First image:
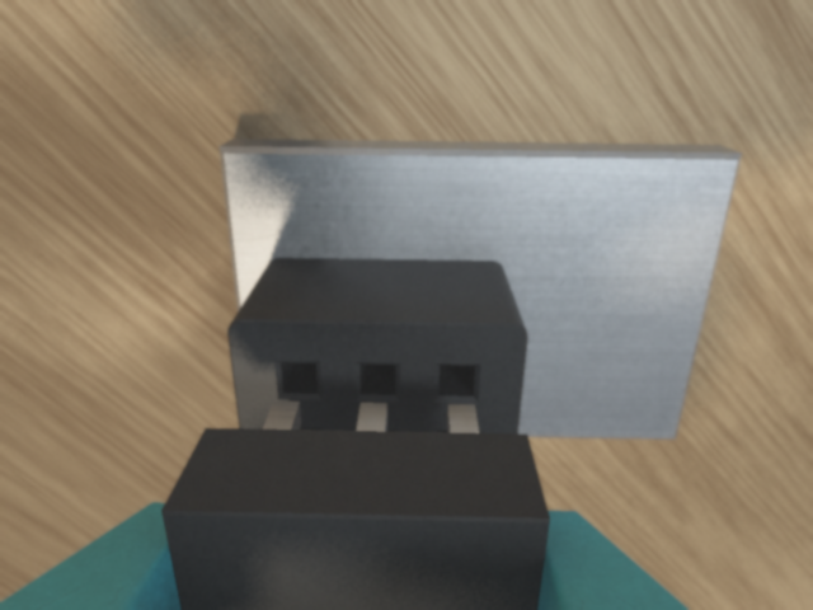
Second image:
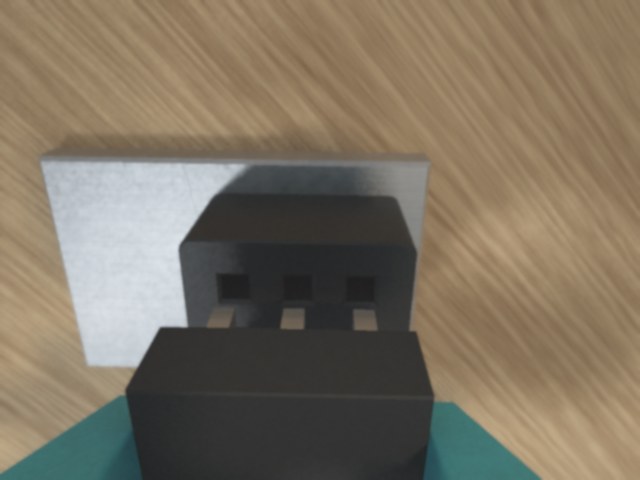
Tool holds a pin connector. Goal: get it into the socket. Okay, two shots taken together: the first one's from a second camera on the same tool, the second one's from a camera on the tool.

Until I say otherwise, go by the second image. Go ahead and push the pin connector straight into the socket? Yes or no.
Yes. It's lined up and straight, so guide it straight in.
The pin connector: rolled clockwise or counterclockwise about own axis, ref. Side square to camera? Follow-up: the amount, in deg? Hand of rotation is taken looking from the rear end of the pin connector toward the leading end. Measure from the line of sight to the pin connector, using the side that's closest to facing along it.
6 degrees counterclockwise
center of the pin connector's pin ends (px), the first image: (374, 449)
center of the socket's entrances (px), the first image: (378, 415)
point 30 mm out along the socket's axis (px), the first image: (362, 570)
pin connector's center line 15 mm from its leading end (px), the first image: (366, 527)
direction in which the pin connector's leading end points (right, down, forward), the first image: [0.02, -0.41, 0.91]
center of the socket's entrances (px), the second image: (297, 316)
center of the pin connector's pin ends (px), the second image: (294, 345)
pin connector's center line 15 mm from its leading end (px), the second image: (288, 406)
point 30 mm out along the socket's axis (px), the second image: (284, 436)
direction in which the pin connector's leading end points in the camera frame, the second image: [0.02, -0.41, 0.91]
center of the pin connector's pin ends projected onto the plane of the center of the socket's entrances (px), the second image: (297, 318)
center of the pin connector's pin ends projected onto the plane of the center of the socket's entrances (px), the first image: (378, 414)
